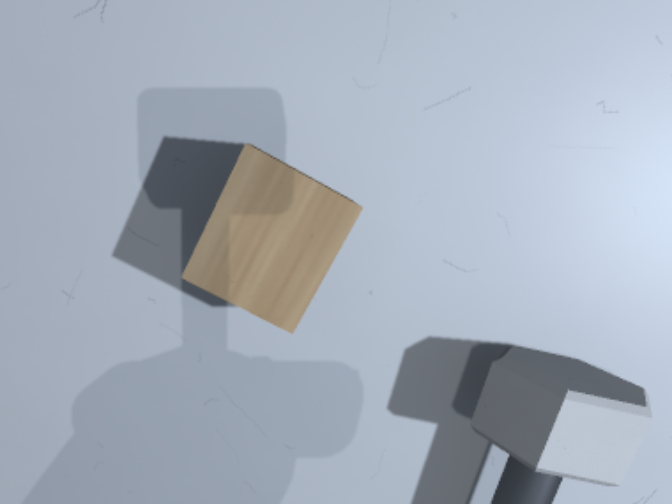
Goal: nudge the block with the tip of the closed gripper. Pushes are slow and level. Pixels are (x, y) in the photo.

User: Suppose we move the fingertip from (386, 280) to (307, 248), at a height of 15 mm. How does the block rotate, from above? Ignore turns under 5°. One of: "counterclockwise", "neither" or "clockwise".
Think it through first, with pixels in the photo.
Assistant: In the photo, it goes mostly left.
The center of mass is at (271, 235).
The push's line passes through the center of mass.
Pushing left, through the center of mass, slides it with almost no turn.
Answer: neither
